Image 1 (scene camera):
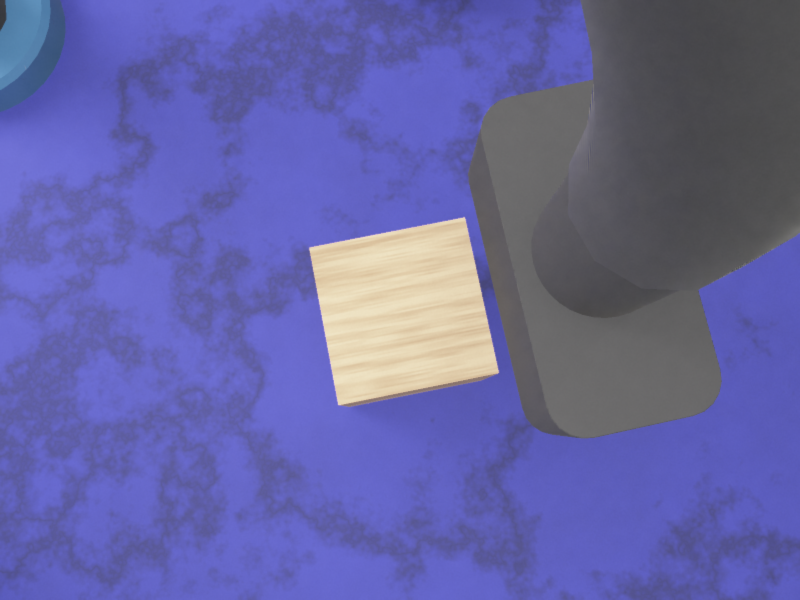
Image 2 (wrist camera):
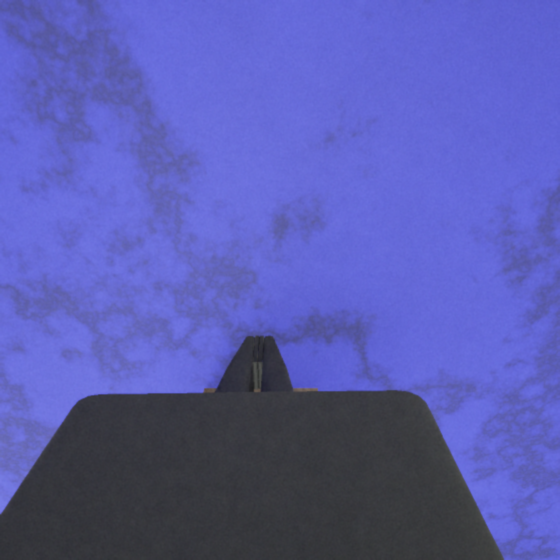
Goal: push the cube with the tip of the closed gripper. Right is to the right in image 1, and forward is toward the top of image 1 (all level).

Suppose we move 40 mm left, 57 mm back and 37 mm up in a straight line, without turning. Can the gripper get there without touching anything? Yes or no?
No
